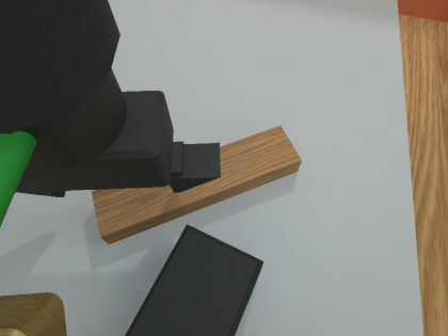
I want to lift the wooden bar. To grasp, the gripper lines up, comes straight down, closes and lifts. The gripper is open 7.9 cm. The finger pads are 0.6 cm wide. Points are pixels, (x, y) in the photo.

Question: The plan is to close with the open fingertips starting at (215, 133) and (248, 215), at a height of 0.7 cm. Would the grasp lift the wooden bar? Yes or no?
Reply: Yes
